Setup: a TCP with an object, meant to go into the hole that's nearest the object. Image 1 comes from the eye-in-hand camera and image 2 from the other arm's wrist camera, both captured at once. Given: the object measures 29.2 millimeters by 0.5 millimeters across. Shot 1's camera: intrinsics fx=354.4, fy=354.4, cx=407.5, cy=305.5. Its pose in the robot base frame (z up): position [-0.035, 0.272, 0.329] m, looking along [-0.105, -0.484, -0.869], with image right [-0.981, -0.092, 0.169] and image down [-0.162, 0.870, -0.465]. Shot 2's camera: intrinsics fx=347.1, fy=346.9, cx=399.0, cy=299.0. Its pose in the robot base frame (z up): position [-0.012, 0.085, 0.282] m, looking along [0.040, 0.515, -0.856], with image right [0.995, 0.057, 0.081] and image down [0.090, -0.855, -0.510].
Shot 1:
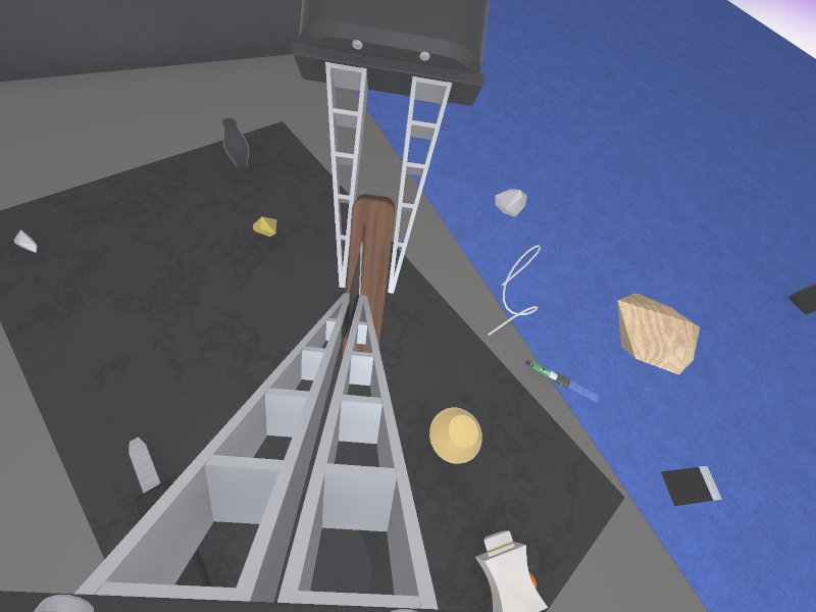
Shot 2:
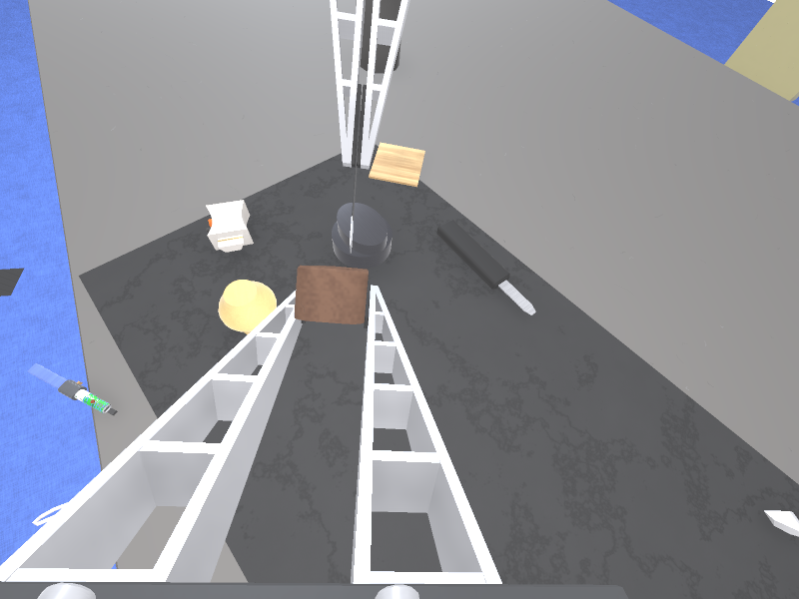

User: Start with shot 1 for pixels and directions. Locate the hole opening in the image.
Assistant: (362, 253)
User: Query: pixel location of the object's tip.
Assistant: (361, 269)
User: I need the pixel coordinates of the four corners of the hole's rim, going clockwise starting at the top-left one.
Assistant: (363, 225), (366, 225), (361, 280), (359, 279)
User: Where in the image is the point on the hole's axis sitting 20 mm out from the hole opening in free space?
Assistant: (358, 266)
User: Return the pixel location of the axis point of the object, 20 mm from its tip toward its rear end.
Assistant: (357, 286)
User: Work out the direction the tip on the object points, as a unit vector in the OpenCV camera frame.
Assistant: [-0.03, -0.49, 0.87]
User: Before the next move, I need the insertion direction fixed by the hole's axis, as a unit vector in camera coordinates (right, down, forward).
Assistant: [-0.03, -0.43, 0.90]
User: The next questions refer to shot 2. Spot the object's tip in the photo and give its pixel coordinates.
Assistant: (350, 249)
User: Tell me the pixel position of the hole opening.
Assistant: (349, 268)
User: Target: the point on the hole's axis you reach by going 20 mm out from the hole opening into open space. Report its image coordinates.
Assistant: (353, 214)
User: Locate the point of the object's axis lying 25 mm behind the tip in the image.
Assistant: (354, 184)
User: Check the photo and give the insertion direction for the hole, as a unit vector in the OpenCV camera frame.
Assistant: [-0.09, 0.99, 0.09]
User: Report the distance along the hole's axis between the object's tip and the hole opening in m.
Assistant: 0.0075 m
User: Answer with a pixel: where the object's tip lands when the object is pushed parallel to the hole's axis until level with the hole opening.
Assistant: (348, 268)
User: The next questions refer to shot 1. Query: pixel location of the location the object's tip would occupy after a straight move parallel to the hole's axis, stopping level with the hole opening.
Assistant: (362, 264)
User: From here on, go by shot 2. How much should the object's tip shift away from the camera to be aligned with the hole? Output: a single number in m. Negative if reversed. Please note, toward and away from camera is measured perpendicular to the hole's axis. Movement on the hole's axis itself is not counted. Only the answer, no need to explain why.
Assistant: -0.0063
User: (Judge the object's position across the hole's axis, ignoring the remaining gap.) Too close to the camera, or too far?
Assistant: Too far.
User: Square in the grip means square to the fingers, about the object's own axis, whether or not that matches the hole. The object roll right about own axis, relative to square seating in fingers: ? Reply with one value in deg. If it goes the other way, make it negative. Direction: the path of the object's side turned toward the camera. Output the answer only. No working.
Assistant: 2
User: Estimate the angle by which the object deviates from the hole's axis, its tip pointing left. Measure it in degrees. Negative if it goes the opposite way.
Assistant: -1
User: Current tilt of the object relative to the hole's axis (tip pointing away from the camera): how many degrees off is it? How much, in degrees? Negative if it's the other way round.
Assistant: -4
